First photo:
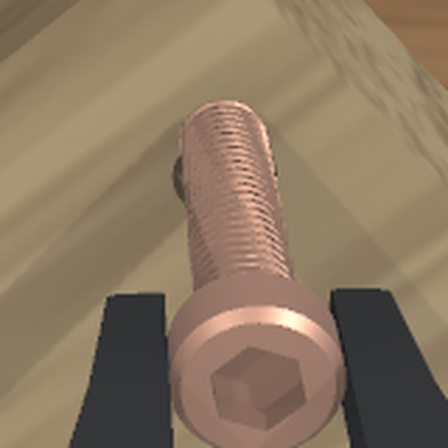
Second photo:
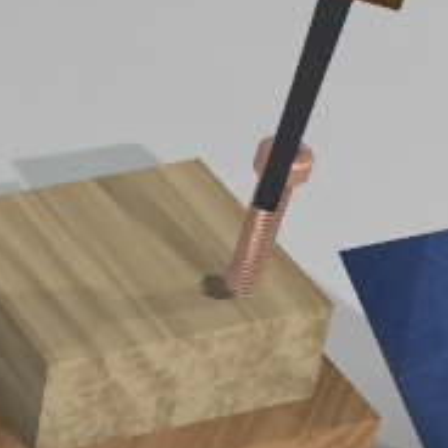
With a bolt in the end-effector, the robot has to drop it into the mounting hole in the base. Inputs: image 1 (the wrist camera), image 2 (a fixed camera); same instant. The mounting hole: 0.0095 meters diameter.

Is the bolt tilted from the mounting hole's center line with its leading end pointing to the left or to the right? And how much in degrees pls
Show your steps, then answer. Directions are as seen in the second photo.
Leading end at (240, 286)
20 mm back along its center line: (264, 216)
If it were straight, that would be at (256, 214)
The difference has a component of 8.6 px to the right
At about 4.59 px/mm, that's 8.6 / 4.59 = 1.9 mm
Its rear end leans asin(1.9 / 20) = 5° that way, so its leading end points to the left
Final answer: Left, 5°
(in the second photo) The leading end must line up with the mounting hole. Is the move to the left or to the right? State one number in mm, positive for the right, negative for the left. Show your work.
Leading end at (240, 286), mounting hole at (217, 287)
Gap along the axis ≈ 1.4 mm
Pushed straight in, it lands at (239, 291)
Its miss has a component of 22.3 px to the right
Scale that way ≈ 4.46 px/mm
Offset = 22.3 / 4.46 = 5.0 mm
Final answer: -5.0
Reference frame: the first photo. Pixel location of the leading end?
(223, 137)
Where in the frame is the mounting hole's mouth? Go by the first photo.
(224, 176)
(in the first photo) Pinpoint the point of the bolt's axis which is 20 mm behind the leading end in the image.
(239, 253)
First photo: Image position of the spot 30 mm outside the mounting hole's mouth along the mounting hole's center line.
(248, 395)
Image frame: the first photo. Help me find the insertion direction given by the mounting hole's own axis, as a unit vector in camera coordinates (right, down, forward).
[0.01, -0.46, 0.89]
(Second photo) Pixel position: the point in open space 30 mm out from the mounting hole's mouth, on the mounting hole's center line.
(240, 177)
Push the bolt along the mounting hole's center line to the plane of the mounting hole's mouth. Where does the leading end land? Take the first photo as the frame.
(222, 129)
